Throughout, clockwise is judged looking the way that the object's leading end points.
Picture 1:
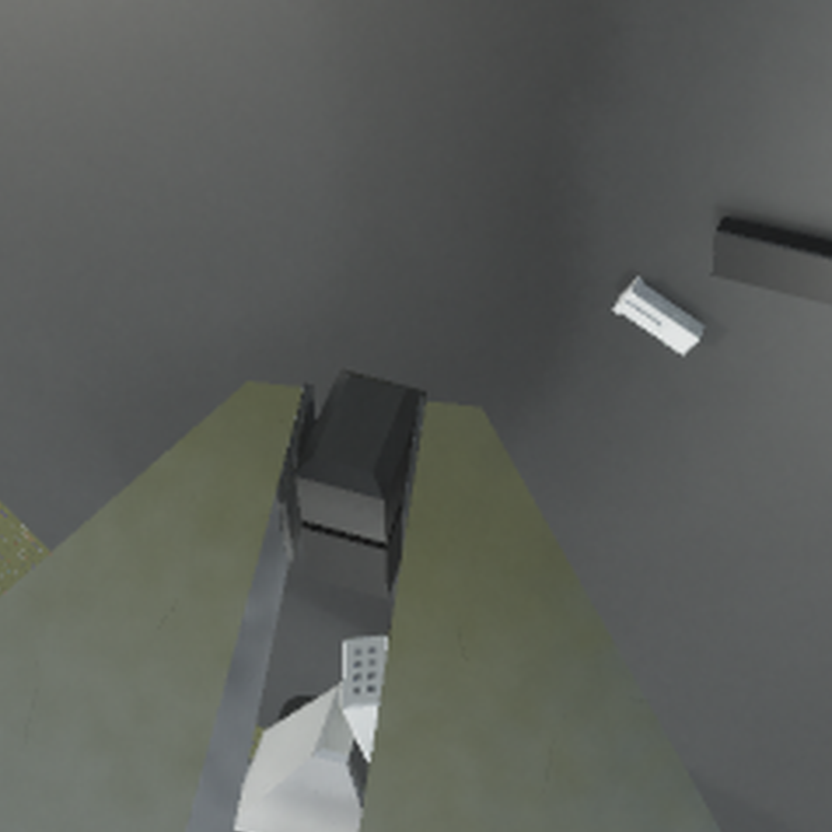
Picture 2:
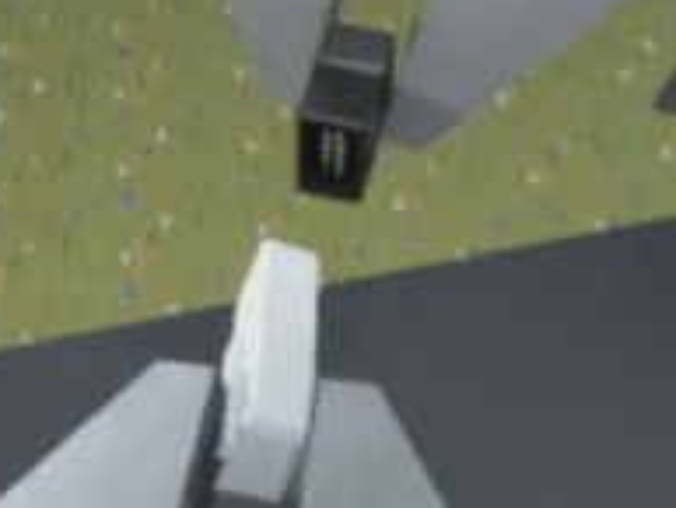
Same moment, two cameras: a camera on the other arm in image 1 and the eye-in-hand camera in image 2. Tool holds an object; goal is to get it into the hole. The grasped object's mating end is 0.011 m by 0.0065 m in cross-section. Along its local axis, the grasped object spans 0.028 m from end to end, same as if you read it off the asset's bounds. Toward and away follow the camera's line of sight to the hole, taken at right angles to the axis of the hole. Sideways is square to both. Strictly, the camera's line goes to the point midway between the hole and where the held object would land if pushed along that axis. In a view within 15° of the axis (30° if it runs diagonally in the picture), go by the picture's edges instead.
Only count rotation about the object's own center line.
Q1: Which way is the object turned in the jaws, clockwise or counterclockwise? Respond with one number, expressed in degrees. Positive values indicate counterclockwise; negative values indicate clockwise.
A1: -19
